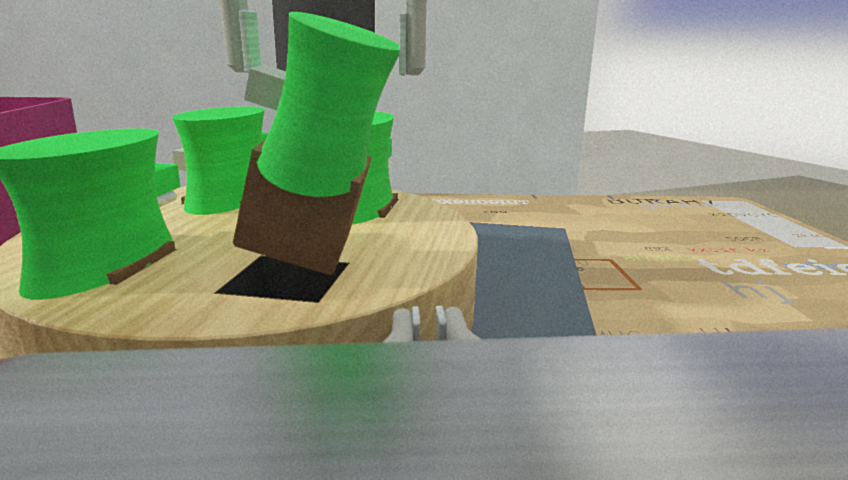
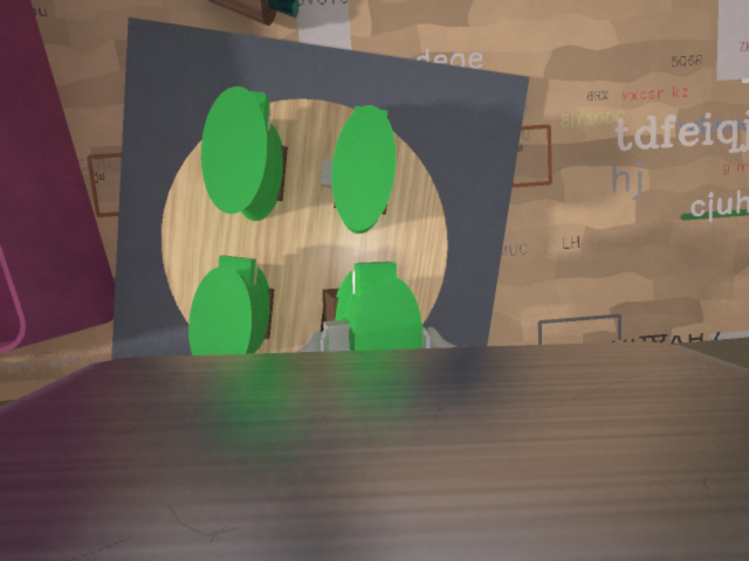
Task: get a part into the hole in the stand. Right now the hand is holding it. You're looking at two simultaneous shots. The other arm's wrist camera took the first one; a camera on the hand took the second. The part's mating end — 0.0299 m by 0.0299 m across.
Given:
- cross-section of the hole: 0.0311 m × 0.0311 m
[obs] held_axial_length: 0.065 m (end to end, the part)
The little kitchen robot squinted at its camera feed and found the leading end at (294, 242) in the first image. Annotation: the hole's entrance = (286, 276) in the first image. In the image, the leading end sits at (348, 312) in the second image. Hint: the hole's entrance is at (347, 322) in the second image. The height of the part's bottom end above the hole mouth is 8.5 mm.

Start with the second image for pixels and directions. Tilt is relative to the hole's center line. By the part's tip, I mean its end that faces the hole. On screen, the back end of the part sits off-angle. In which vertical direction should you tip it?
Up
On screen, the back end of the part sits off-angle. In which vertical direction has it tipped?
Down
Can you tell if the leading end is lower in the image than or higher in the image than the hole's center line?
higher
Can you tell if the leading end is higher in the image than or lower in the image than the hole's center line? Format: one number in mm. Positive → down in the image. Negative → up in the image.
-8
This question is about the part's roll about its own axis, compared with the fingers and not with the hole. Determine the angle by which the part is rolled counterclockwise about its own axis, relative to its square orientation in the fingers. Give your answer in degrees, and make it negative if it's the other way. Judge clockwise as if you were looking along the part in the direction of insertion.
0
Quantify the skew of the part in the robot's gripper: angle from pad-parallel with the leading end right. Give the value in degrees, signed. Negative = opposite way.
-17
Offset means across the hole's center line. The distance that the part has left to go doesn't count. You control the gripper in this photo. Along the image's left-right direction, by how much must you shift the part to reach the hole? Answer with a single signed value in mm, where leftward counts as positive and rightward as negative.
+1 mm
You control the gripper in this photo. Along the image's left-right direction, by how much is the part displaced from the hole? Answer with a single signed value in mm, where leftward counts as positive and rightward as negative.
-1 mm
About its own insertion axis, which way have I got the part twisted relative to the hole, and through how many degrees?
Counterclockwise, through 8 degrees.
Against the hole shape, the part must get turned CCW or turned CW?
CW
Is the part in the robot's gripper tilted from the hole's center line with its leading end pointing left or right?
left
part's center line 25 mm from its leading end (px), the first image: (313, 168)
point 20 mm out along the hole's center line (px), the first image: (282, 214)
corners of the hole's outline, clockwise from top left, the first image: (212, 293), (260, 255), (350, 262), (318, 303)
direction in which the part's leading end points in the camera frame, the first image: [-0.31, 0.88, 0.36]
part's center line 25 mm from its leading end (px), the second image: (360, 323)
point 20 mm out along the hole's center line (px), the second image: (345, 329)
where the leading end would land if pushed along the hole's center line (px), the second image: (348, 310)
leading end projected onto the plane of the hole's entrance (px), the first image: (296, 267)
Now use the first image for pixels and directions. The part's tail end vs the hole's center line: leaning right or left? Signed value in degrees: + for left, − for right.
-15
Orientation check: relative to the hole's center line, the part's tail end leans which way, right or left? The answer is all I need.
right
